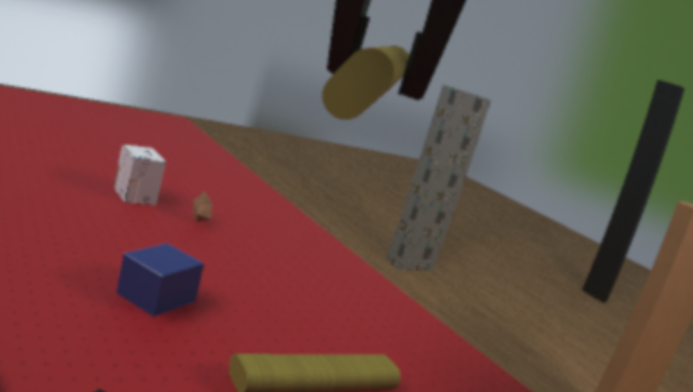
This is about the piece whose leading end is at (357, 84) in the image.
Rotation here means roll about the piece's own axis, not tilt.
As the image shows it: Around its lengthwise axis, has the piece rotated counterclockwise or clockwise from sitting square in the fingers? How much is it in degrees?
Clockwise, 28°
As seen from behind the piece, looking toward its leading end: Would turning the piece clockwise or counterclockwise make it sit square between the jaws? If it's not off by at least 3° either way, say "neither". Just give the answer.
Clockwise
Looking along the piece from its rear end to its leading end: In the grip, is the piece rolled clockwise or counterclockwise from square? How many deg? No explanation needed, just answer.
Counterclockwise, 28°
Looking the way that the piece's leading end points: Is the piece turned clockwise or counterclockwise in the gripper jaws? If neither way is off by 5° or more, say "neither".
Counterclockwise
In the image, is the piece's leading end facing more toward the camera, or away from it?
Toward
